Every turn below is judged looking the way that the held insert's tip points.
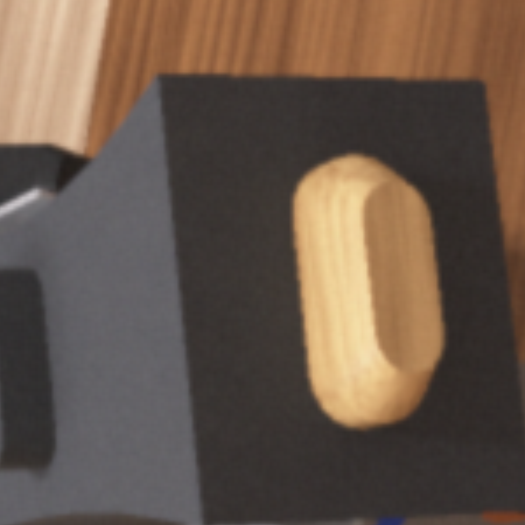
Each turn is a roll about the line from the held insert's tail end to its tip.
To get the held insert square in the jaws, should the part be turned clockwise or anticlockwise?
Anticlockwise
